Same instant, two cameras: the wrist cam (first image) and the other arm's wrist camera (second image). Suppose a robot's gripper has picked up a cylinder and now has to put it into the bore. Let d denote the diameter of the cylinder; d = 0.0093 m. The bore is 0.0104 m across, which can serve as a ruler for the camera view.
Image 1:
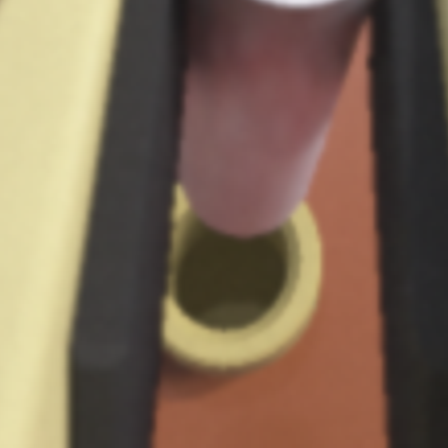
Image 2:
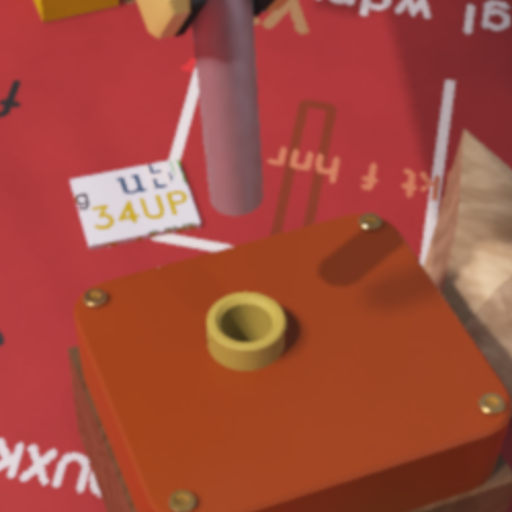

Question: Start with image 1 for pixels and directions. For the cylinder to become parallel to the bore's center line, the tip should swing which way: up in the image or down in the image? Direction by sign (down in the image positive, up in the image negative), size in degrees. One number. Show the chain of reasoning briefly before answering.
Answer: Tip at (244, 162)
30 mm back along its center line: (266, 55)
If it were straight, that would be at (229, 54)
The difference has a component of 0.2 px down in the image
At about 18.44 px/mm, that's 0.2 / 18.44 = 0.0 mm
Its tail end leans asin(0.0 / 30) = 0° that way
=> 0
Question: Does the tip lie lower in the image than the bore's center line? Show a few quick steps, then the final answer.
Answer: Tip at (244, 162), bore at (225, 259)
Gap along the axis ≈ 33.2 mm
Pushed straight in, it lands at (256, 244)
Its miss has a component of 15.0 px up in the image
Scale that way ≈ 13.37 px/mm
Offset = 15.0 / 13.37 = 1.1 mm
=> no
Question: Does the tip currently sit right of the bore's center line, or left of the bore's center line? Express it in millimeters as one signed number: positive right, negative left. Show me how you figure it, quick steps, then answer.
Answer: Tip at (244, 162), bore at (225, 259)
Gap along the axis ≈ 33.2 mm
Pushed straight in, it lands at (256, 244)
Its miss has a component of 30.7 px right
Scale that way ≈ 12.25 px/mm
Offset = 30.7 / 12.25 = 2.5 mm
=> 2.5
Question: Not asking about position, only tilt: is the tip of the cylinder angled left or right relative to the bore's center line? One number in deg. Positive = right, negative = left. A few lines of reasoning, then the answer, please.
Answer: Tip at (244, 162)
30 mm back along its center line: (266, 55)
If it were straight, that would be at (229, 54)
The difference has a component of 37.1 px right
At about 17.76 px/mm, that's 37.1 / 17.76 = 2.1 mm
Its tail end leans asin(2.1 / 30) = 4° that way, so its tip points left
=> -4
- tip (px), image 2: (236, 196)
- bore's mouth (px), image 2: (246, 319)
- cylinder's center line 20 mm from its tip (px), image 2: (229, 102)
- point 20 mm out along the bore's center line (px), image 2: (247, 244)
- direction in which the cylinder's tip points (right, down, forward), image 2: [0.09, 0.58, 0.81]
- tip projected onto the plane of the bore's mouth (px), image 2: (236, 326)
